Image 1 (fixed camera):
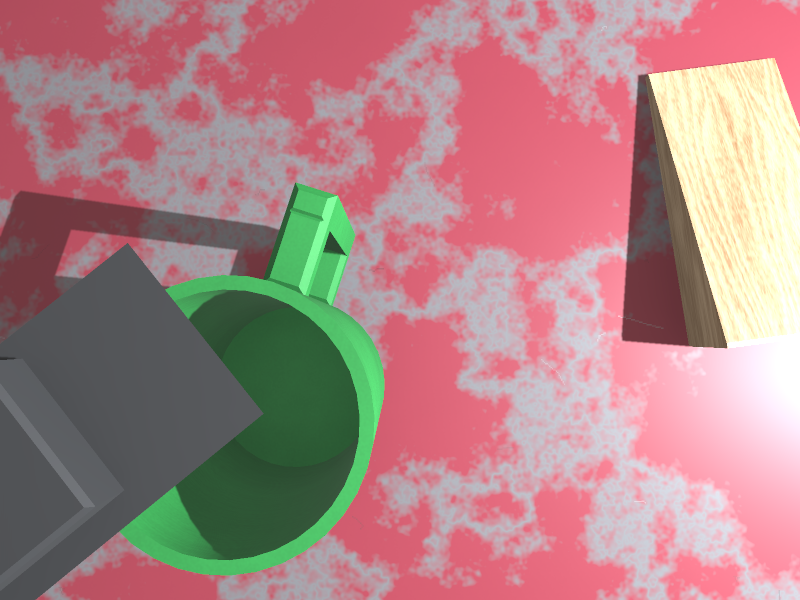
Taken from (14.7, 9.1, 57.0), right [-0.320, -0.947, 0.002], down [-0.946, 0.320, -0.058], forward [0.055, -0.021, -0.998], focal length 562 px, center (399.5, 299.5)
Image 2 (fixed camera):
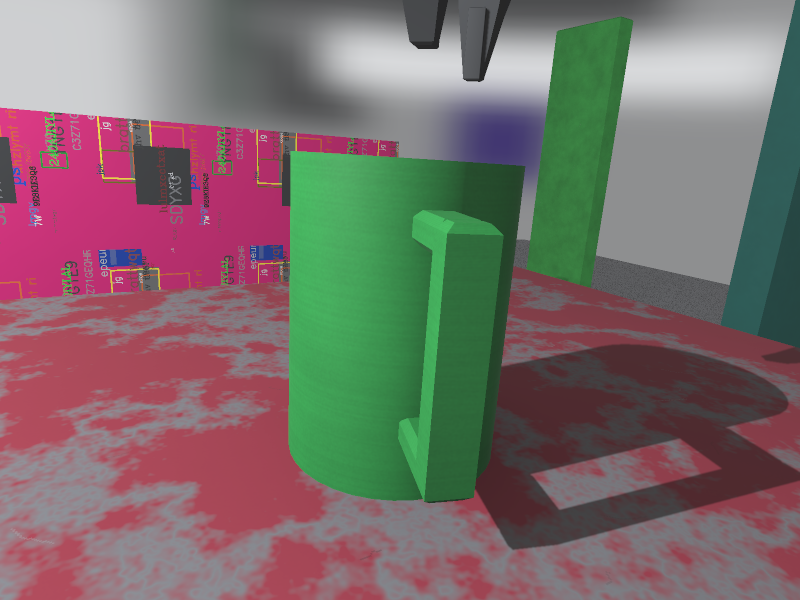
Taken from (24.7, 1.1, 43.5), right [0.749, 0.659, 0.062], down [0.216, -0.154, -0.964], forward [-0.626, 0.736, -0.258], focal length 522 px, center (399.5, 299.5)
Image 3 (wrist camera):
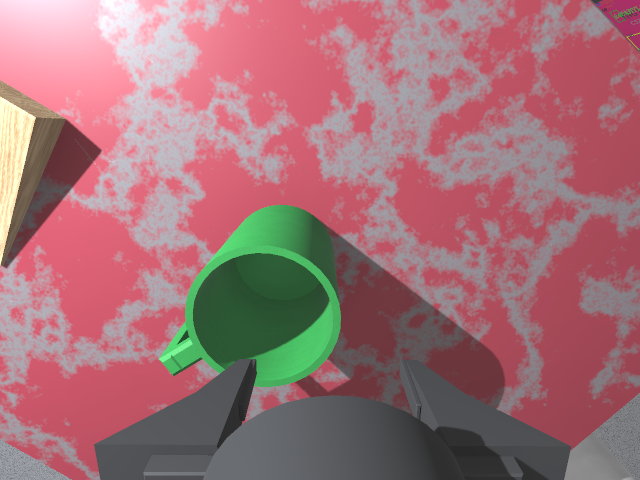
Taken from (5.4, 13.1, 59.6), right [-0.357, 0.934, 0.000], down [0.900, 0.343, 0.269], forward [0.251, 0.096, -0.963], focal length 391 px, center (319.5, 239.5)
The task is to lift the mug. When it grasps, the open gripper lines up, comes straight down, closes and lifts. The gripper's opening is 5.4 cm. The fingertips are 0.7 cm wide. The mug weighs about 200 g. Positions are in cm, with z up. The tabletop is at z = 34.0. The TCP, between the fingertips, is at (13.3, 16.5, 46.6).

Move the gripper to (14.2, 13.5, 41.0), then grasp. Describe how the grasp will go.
A finger hits the mug on the way in.

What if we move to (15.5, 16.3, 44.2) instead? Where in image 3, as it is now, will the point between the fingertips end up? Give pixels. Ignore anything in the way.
(305, 374)

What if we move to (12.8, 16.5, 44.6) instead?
(331, 329)
